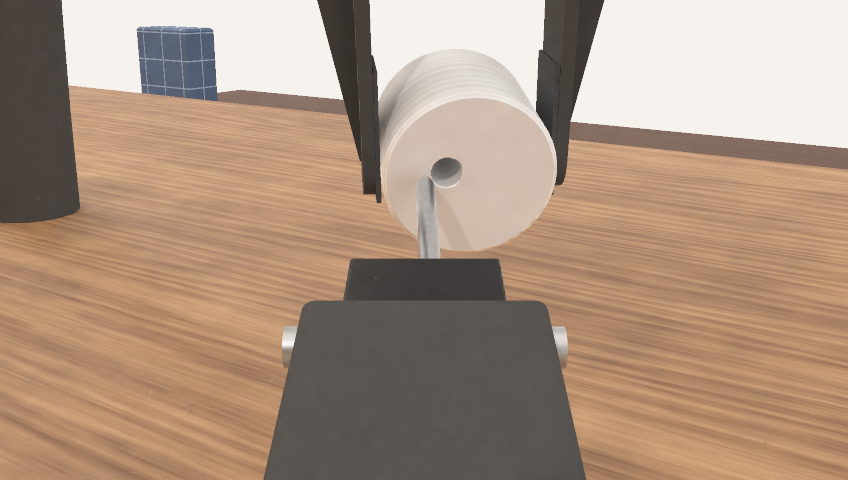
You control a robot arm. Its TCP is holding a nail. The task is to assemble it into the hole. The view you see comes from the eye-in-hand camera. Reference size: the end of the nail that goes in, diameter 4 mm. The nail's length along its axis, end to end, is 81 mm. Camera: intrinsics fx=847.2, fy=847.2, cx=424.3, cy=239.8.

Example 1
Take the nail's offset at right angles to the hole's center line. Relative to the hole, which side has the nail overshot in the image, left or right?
Left
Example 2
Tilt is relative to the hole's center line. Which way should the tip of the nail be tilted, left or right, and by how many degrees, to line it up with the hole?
Left, 4 degrees
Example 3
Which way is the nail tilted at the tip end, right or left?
Right
